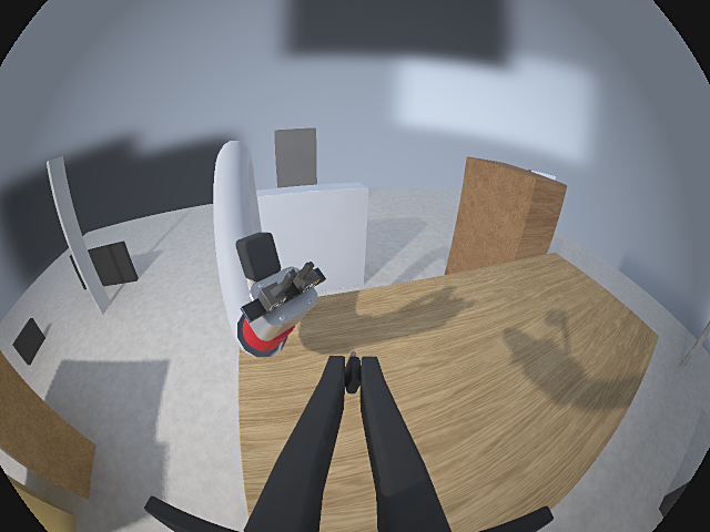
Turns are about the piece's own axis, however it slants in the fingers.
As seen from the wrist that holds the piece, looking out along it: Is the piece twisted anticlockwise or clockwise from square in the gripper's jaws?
Clockwise
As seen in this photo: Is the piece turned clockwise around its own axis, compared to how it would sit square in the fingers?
Yes
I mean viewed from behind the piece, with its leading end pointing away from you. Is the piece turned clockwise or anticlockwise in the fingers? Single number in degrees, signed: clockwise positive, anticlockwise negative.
19
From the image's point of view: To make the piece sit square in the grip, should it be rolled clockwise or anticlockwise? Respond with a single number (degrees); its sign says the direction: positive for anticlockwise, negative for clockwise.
19
